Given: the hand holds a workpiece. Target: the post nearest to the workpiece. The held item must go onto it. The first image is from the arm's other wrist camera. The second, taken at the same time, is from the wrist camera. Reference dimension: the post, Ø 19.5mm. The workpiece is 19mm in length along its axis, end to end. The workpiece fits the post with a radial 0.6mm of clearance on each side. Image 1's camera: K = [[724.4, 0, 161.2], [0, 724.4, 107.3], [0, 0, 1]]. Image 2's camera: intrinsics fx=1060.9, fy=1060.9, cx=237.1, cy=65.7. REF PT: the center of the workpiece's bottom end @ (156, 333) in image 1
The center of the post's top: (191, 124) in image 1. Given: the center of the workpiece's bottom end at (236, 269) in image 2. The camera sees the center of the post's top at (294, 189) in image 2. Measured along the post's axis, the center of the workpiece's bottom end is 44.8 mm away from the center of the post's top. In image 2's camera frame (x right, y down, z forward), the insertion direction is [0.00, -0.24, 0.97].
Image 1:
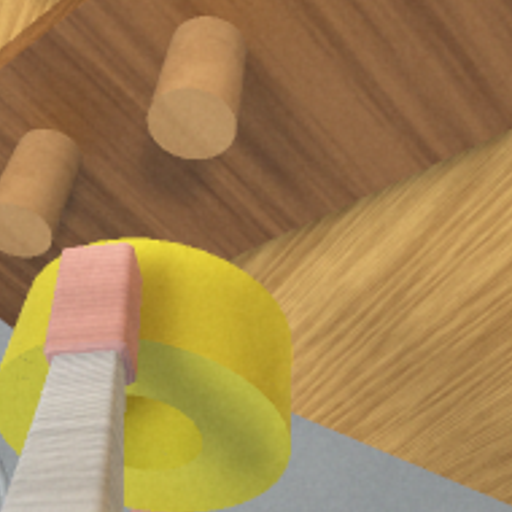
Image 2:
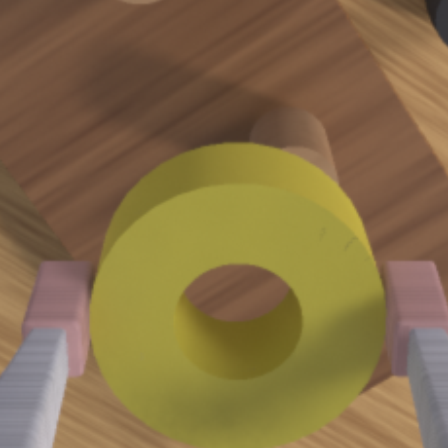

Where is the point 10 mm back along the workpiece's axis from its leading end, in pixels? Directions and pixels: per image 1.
(146, 382)

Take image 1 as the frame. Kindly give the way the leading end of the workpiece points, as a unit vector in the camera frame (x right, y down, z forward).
[0.15, -0.57, 0.81]

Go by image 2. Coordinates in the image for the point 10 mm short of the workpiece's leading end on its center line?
(237, 295)

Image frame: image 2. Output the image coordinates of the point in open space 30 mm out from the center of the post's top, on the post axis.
(302, 244)

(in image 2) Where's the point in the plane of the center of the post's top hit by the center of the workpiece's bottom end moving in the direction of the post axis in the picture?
(236, 181)

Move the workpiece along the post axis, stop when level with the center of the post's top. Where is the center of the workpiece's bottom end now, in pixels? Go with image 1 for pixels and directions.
(191, 169)

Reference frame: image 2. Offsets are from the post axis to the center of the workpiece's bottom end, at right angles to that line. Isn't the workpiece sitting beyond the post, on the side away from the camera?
No

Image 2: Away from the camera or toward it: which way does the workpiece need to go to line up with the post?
away

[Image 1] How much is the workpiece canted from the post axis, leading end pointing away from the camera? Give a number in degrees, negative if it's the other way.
1
